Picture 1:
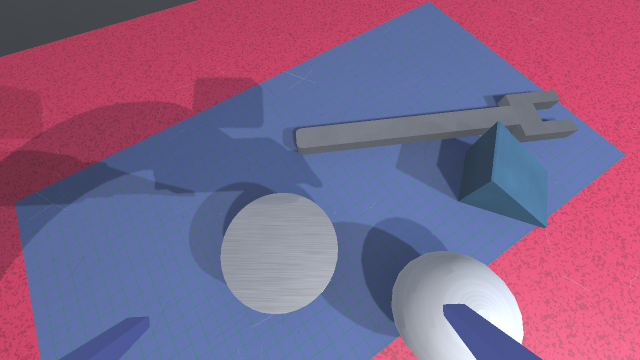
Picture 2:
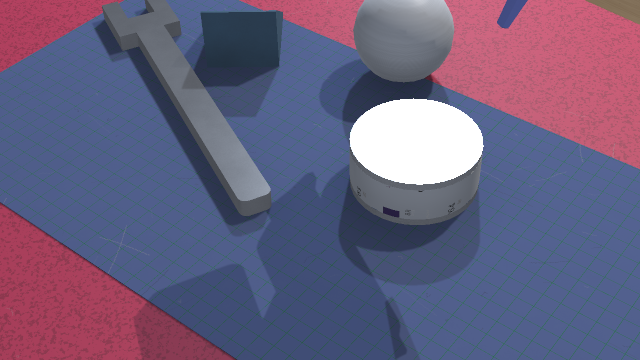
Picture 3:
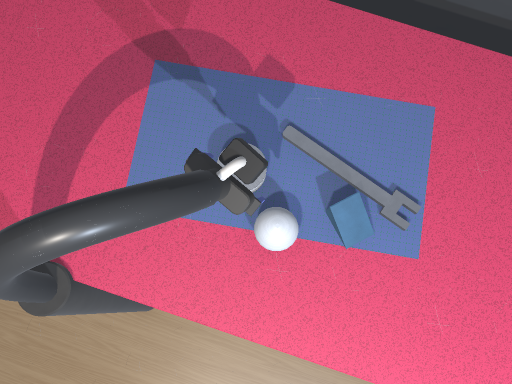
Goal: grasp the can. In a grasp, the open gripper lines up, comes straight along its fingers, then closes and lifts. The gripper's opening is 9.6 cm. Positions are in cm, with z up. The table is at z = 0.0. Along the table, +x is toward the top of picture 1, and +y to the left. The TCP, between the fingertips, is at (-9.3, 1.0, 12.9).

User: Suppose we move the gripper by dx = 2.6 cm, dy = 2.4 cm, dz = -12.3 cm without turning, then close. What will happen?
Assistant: It's held firmly, and lifts cleanly.

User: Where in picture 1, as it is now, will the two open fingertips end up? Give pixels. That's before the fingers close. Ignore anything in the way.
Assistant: (226, 264) and (342, 259)

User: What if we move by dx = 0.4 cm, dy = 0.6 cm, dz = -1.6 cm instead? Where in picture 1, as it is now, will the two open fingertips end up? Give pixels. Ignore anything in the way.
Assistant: (163, 303) and (408, 293)

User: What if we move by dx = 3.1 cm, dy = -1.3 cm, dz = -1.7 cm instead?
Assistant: (222, 234) and (442, 225)

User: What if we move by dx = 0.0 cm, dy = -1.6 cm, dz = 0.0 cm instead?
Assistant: (198, 321) and (493, 309)
